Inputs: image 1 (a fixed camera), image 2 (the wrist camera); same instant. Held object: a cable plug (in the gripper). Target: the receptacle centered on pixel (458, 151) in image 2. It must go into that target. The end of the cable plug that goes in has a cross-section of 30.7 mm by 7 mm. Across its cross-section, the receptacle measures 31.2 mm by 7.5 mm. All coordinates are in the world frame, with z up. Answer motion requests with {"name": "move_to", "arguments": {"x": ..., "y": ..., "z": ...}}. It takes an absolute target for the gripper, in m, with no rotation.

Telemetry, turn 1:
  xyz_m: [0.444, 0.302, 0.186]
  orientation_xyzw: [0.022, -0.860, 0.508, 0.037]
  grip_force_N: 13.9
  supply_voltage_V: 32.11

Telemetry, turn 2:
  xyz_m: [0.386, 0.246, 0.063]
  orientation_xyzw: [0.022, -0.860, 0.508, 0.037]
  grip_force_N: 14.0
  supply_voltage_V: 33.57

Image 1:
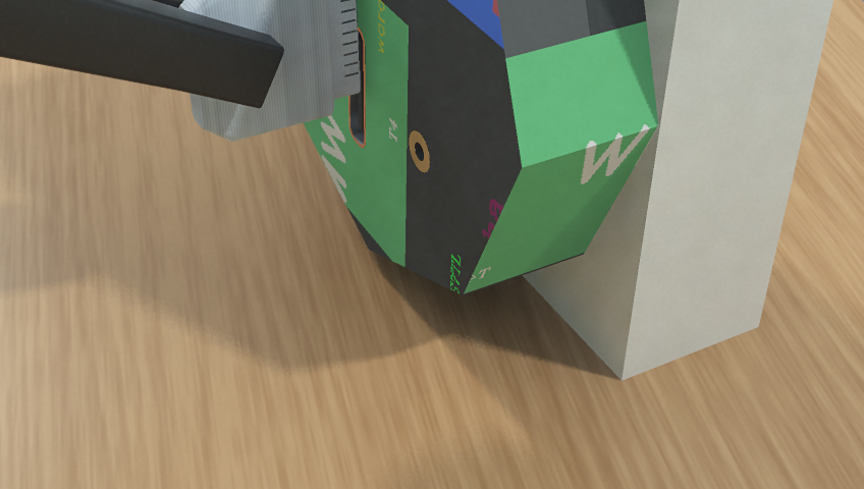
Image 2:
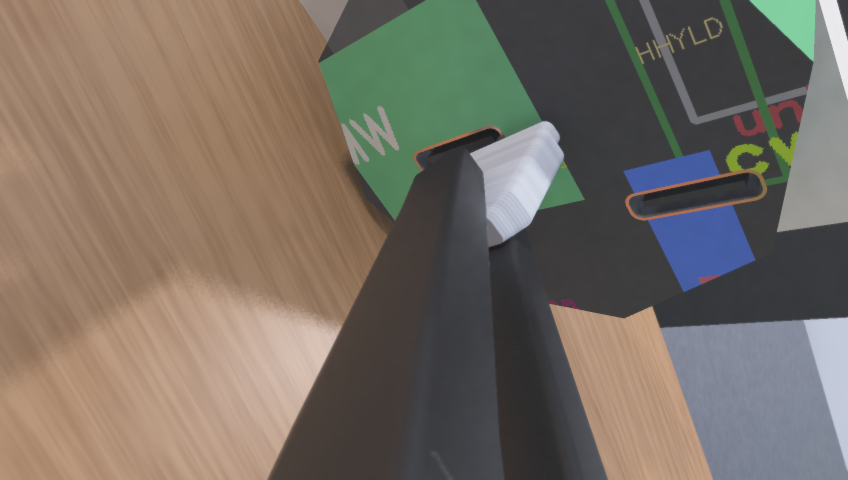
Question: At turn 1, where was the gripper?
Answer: [0.444, 0.302, 0.186]
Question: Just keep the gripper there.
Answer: {"name": "move_to", "arguments": {"x": 0.386, "y": 0.246, "z": 0.063}}
